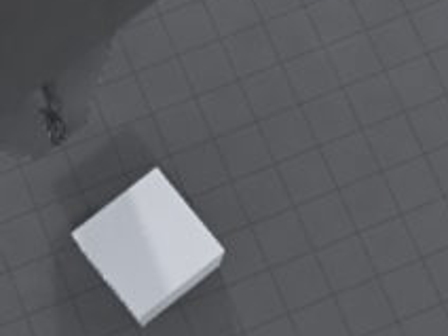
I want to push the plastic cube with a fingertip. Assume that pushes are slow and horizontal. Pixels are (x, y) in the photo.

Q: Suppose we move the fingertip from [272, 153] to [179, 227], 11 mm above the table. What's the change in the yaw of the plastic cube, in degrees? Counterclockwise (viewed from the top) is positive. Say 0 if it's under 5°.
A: 0

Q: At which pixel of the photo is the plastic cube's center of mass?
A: [149, 250]

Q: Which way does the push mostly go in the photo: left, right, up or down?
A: left
